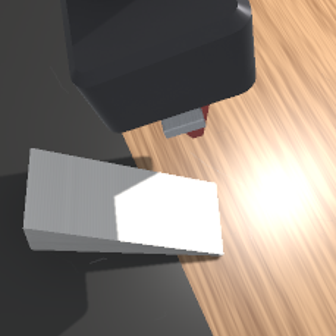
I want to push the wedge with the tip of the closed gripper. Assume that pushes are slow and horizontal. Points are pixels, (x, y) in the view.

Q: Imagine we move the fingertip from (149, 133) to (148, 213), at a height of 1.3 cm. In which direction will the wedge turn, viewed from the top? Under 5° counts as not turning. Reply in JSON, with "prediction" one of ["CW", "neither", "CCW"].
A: {"prediction": "CW"}

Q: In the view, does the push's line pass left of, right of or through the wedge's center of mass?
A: Right of it
